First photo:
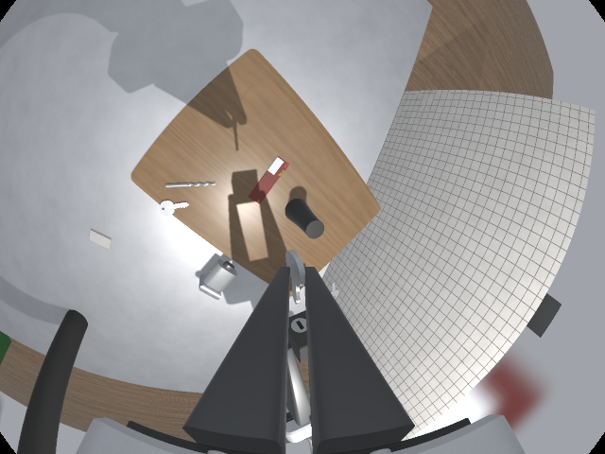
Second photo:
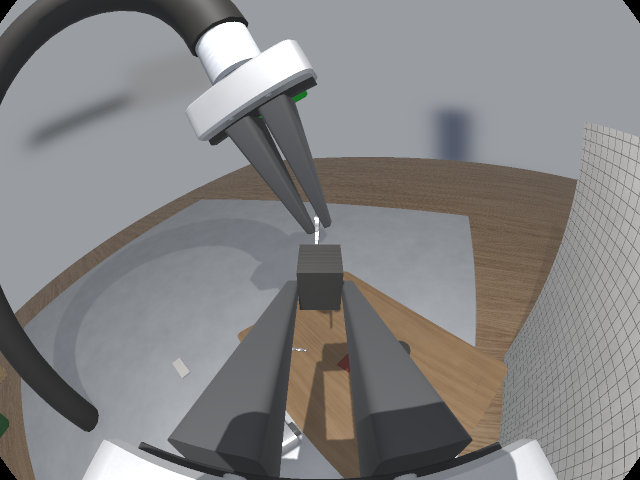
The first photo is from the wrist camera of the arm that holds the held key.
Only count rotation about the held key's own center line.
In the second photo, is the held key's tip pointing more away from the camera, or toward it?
toward
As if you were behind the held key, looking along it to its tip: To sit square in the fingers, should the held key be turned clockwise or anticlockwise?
clockwise
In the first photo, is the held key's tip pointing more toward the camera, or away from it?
away
